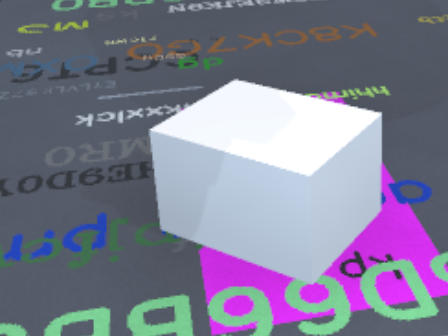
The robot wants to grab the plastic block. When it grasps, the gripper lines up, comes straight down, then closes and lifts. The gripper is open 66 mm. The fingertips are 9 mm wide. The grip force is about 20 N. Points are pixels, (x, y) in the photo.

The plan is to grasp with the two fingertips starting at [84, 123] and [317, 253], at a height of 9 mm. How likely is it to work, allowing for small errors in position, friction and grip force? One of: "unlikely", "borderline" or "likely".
borderline
